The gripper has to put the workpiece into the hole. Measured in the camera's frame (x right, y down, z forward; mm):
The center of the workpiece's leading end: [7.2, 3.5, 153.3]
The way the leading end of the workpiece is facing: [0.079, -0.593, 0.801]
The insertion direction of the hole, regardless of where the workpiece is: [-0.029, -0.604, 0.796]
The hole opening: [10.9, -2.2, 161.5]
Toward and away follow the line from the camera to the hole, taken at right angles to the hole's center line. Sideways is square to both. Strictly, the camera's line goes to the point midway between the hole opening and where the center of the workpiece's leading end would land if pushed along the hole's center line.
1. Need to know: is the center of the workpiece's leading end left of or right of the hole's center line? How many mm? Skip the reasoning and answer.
left, 3.9 mm

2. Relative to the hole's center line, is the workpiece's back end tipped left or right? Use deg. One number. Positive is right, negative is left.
-6

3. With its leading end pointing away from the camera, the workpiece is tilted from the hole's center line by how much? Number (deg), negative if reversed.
1

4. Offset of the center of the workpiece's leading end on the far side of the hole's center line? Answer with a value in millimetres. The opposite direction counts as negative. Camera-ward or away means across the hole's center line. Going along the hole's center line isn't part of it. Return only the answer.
-0.9
